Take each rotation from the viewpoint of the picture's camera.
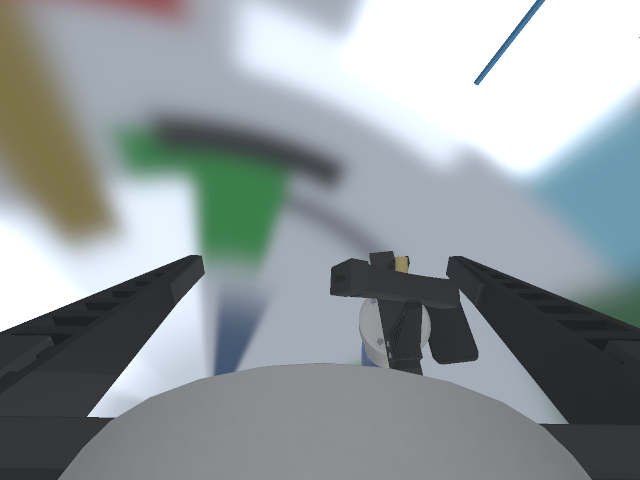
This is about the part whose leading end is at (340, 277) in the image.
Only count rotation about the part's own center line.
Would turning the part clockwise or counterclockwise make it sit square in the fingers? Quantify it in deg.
16° counterclockwise
